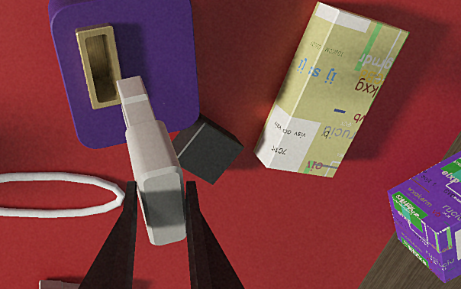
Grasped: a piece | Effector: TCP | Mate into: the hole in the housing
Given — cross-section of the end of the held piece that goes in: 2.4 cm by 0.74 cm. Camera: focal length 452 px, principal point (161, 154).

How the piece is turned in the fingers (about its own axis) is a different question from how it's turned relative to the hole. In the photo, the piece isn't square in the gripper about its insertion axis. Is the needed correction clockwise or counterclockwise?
Clockwise
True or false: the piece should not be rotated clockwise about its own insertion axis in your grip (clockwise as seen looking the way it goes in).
False
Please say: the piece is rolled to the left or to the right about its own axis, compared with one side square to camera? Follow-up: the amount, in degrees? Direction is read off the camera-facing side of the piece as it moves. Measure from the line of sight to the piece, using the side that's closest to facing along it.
6° right
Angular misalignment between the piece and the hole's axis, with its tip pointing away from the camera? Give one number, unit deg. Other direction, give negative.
-11
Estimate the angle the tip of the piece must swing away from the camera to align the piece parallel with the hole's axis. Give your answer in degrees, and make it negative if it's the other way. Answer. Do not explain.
11
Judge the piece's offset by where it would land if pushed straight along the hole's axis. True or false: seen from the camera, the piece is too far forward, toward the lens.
False
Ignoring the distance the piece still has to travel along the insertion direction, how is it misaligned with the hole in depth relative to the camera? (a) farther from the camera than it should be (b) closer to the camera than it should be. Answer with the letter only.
a
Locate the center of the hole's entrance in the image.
(102, 69)
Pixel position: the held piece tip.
(133, 106)
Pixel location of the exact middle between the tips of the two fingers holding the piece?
(161, 194)
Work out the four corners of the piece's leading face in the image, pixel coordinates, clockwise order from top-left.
(116, 80), (140, 75), (149, 130), (127, 135)
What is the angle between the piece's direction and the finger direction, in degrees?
20
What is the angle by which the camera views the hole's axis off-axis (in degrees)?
21
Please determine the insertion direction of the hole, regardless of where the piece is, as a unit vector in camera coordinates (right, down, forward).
[-0.24, -0.49, 0.84]
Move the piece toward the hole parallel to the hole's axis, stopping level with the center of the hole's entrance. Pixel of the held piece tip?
(120, 77)
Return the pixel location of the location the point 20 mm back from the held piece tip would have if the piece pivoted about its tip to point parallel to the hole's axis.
(147, 136)
